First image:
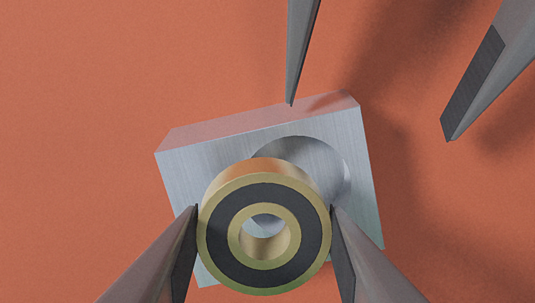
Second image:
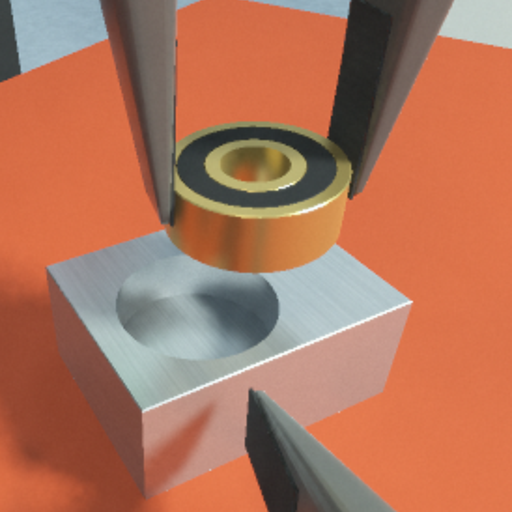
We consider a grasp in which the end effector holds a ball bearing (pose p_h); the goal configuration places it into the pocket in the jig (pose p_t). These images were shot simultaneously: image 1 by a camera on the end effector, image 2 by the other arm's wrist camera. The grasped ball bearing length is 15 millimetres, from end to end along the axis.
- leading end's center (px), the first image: (262, 216)
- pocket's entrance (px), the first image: (295, 188)
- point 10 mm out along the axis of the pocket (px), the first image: (297, 199)
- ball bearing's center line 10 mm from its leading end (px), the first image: (263, 230)
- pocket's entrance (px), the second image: (196, 302)
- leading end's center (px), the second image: (250, 218)
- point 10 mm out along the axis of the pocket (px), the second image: (198, 271)
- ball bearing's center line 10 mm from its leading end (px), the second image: (253, 182)
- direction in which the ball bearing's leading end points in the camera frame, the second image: [0.07, 0.73, 0.68]
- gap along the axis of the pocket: 23.7 mm
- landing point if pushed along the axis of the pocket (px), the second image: (242, 293)
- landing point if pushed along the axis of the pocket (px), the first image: (262, 188)
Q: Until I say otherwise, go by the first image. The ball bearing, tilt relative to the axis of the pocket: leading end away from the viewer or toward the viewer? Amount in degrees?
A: away, 1 degree
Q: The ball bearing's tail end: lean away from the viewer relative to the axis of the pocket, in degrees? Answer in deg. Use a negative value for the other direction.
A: -1
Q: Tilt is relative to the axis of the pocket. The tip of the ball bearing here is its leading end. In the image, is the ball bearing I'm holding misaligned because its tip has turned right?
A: No
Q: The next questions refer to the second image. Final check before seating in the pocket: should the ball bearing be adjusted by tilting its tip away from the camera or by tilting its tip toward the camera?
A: It should be adjusted by tilting its tip 2° toward the camera.
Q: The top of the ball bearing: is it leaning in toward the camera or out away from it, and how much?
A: In toward the camera, 2 degrees
